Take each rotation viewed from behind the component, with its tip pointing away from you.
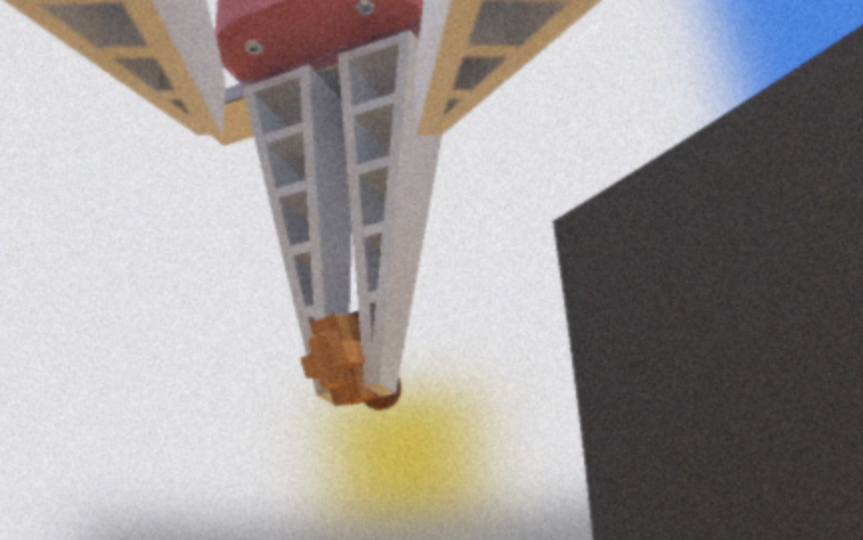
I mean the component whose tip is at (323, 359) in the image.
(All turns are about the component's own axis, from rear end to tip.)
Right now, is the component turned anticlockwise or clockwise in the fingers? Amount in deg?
8 degrees clockwise
